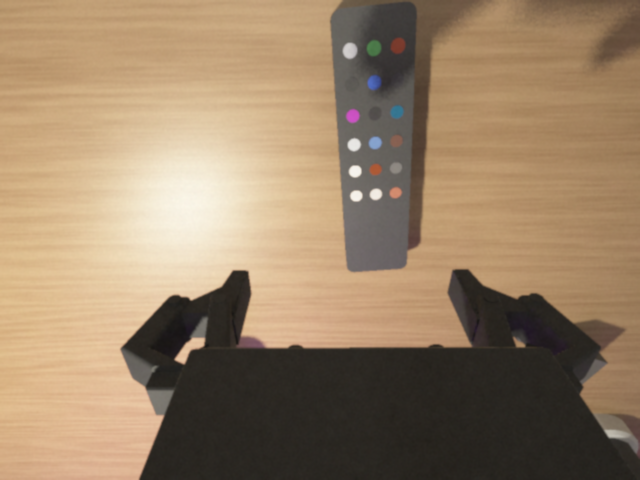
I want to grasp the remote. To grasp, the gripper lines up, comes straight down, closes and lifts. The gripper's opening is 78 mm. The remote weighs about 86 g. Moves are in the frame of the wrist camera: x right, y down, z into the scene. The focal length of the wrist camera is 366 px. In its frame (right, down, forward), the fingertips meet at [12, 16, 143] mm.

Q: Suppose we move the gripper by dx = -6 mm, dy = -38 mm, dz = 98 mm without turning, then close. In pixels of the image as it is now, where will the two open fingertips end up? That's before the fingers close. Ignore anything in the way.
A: [269, 207] and [387, 206]

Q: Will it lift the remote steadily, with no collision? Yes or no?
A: No
